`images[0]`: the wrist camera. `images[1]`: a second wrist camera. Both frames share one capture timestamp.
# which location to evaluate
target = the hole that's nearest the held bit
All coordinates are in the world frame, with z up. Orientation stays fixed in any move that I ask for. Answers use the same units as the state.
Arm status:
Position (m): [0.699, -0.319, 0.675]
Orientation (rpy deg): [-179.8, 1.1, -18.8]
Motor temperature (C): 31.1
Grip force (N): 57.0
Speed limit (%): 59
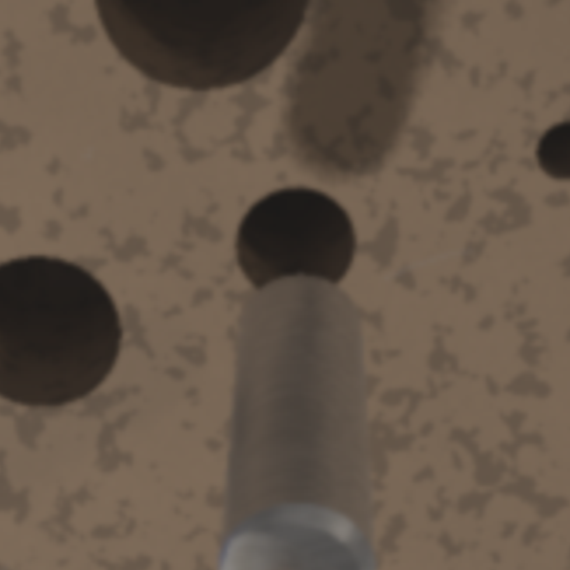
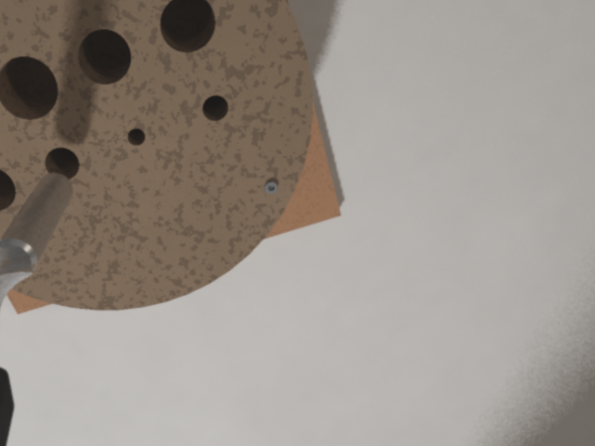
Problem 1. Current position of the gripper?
[0.699, -0.319, 0.675]
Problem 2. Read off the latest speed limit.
59%
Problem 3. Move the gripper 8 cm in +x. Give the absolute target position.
[0.779, -0.319, 0.675]
